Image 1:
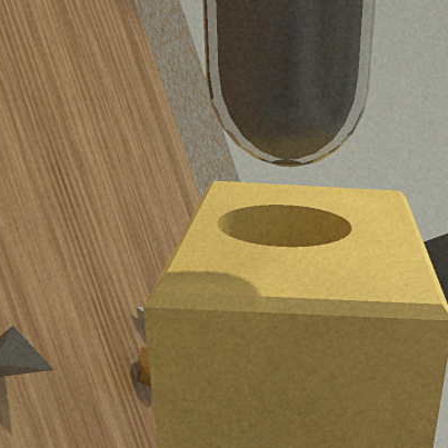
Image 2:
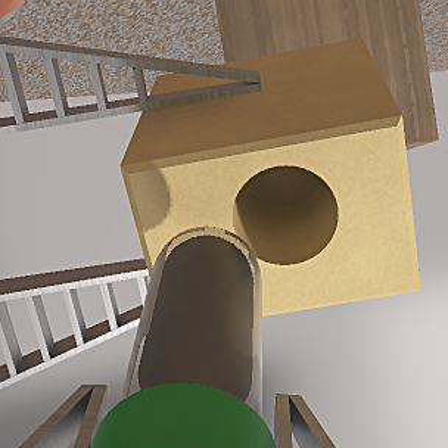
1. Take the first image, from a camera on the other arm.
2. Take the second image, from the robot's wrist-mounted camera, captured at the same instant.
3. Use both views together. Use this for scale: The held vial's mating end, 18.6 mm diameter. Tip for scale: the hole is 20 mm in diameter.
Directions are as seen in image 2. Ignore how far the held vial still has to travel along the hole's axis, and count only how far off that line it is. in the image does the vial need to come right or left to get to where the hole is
right
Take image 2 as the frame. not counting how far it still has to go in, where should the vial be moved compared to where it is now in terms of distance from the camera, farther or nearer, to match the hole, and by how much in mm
nearer, 4 mm
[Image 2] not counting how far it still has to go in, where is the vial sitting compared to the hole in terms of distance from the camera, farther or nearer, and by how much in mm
farther, 4 mm
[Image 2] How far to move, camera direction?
4 mm toward the camera.
